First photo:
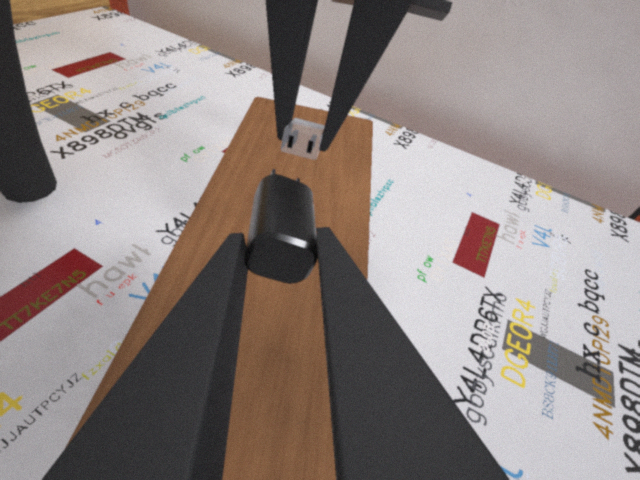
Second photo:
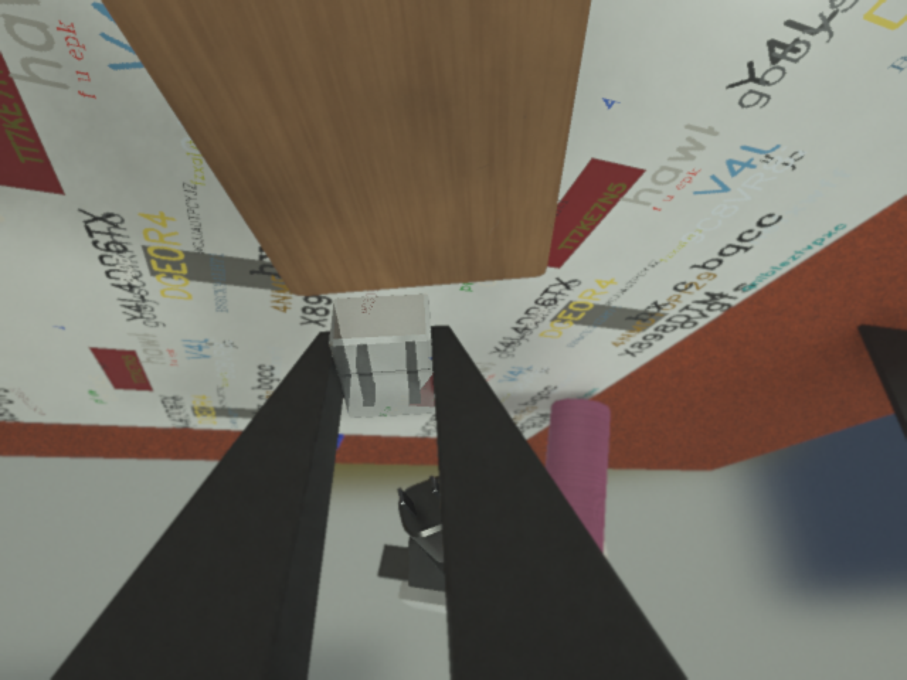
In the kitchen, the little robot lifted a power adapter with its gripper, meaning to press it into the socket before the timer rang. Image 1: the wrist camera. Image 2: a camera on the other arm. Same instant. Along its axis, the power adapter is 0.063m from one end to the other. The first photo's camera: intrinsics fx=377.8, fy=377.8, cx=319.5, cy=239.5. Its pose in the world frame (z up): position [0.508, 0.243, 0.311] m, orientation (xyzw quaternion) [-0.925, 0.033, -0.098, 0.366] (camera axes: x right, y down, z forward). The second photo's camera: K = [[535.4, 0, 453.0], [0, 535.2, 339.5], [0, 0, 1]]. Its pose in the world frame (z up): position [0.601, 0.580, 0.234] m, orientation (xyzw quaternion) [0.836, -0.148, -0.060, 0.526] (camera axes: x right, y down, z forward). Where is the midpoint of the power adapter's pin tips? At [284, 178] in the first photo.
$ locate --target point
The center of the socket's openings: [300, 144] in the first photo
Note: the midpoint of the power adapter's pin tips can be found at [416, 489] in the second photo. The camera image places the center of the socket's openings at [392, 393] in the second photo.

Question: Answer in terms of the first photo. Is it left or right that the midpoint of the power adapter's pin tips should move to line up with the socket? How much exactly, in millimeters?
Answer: 3.6 mm left
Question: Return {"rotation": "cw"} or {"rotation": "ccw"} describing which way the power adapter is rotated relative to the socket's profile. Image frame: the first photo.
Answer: {"rotation": "cw"}
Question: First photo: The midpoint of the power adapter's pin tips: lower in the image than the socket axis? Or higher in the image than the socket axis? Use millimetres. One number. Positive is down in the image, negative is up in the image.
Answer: 0.6
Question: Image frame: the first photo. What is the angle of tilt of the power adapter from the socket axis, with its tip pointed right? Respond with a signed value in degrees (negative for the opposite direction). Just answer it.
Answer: -11
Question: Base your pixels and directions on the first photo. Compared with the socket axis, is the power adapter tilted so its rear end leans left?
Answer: no
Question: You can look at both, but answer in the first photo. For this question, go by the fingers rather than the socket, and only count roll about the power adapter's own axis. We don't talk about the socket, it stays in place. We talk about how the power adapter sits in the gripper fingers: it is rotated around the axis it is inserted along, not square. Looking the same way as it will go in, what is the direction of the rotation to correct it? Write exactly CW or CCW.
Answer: CCW
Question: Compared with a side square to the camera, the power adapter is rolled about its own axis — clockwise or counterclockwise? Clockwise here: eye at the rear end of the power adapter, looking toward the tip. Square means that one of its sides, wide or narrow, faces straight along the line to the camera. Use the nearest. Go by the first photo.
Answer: clockwise
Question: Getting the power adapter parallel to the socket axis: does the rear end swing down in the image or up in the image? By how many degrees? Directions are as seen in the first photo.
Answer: 8° up
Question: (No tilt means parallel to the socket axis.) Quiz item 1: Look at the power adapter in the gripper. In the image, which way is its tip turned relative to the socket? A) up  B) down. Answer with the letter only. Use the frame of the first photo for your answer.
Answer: A
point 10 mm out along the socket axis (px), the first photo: [297, 148]
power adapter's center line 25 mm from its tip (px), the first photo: [283, 205]
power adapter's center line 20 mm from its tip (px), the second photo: [430, 506]
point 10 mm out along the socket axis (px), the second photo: [395, 412]
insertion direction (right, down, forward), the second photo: [0.00, -0.66, -0.75]
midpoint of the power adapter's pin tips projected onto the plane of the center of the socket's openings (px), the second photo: [404, 393]
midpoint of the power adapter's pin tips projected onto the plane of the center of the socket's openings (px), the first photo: [305, 145]
